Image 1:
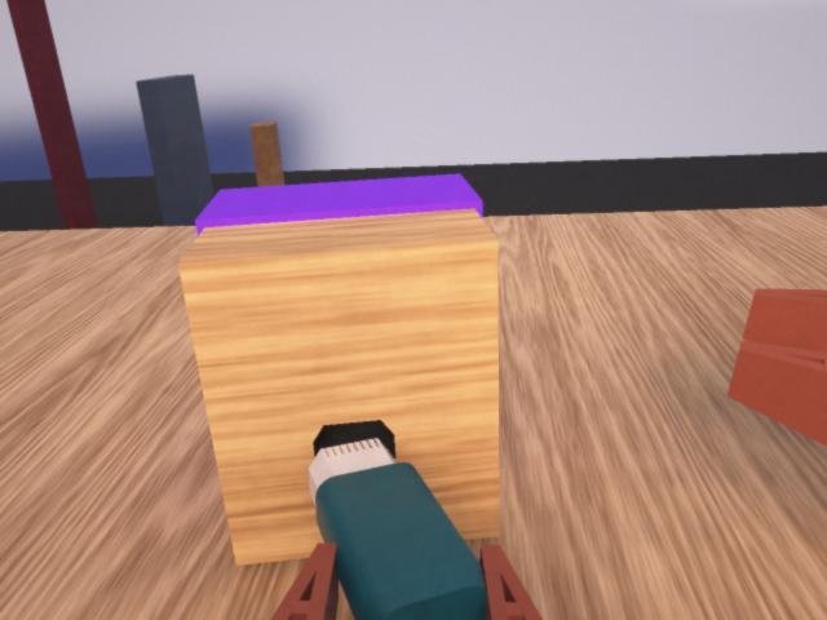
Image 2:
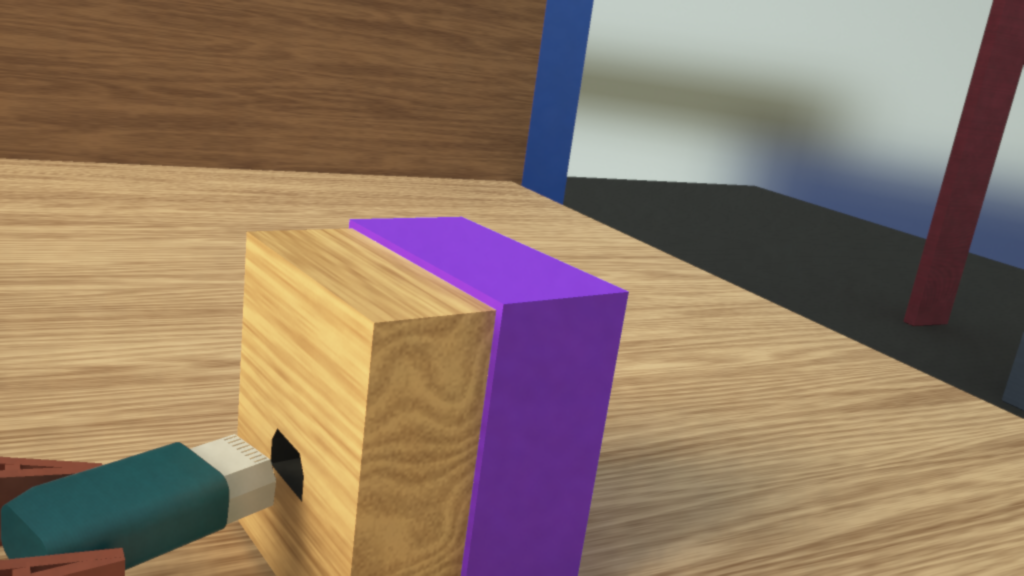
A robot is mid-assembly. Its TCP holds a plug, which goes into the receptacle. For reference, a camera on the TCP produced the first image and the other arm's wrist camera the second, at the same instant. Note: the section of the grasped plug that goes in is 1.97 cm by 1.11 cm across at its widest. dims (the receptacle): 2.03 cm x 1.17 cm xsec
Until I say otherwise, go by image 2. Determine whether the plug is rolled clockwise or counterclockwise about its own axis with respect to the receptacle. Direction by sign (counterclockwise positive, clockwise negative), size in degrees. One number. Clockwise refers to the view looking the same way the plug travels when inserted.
-4

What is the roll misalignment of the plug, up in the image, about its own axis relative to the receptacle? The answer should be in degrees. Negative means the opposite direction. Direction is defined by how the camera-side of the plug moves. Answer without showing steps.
-4

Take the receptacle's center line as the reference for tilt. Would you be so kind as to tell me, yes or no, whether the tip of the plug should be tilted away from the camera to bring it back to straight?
No

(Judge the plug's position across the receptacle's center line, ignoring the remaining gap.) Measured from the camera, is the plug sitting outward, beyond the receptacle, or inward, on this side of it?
Outward

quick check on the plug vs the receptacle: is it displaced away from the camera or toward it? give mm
away from the camera, 1.0 mm
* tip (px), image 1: [349, 463]
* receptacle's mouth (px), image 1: [354, 442]
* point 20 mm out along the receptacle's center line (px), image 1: [355, 492]
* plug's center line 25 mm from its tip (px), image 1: [383, 527]
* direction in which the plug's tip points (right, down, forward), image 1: [-0.38, -0.33, 0.86]
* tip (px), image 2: [250, 466]
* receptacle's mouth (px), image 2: [286, 461]
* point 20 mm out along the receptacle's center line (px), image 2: [205, 477]
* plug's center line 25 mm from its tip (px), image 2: [155, 501]
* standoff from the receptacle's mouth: 8.7 mm
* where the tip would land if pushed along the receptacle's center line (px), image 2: [285, 459]
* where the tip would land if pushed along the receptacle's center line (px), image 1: [349, 443]

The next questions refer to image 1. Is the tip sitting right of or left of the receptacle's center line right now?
left
